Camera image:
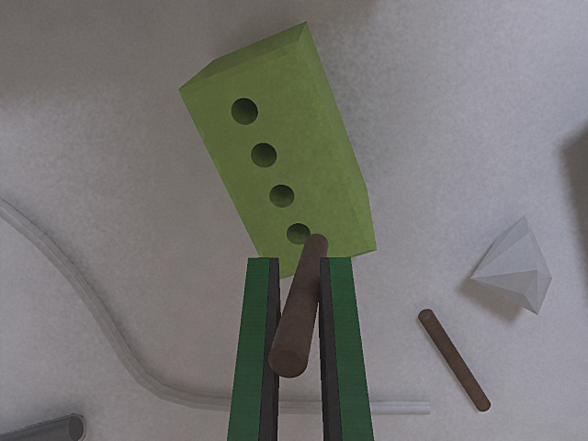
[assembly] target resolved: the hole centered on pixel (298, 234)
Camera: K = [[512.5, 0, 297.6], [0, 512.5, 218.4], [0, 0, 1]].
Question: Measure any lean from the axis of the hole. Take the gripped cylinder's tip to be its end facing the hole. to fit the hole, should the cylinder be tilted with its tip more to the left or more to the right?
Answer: left

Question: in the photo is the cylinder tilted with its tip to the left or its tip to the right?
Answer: right

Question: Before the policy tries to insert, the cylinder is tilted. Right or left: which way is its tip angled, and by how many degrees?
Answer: Right, 4 degrees

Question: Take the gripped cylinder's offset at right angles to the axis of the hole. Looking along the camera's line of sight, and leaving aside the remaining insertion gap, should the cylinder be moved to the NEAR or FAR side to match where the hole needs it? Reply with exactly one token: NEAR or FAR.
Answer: FAR

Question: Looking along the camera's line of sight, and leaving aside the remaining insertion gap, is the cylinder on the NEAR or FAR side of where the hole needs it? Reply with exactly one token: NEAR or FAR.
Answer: NEAR

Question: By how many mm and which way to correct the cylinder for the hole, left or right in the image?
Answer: 3.6 mm left

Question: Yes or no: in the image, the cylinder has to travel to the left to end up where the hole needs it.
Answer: Yes

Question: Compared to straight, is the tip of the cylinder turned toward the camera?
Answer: No

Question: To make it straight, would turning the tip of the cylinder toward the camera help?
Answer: Yes

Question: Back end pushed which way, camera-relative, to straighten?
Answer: Away from the camera.
